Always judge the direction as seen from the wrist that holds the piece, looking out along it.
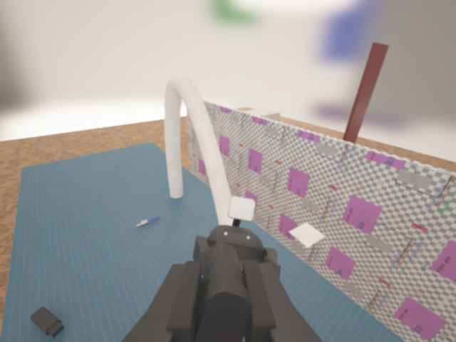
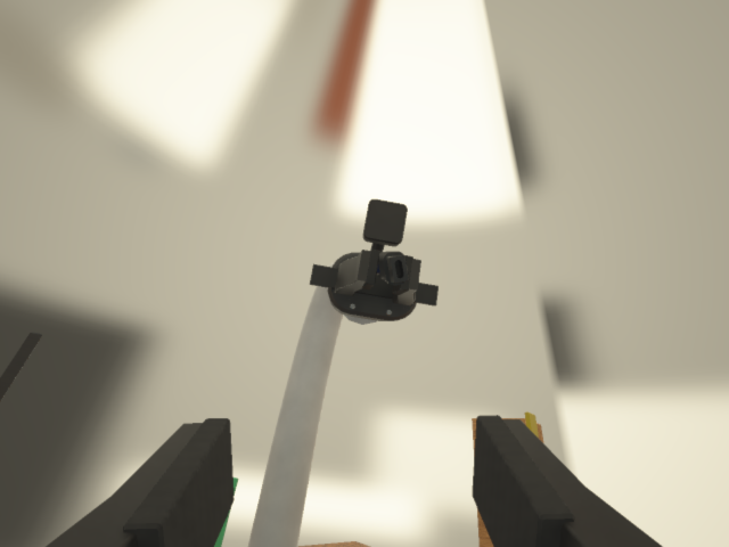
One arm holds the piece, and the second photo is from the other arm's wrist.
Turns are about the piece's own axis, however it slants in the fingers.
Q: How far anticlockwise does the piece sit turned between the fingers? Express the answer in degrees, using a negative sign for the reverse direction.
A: -20.1
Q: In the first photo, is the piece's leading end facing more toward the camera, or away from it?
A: away
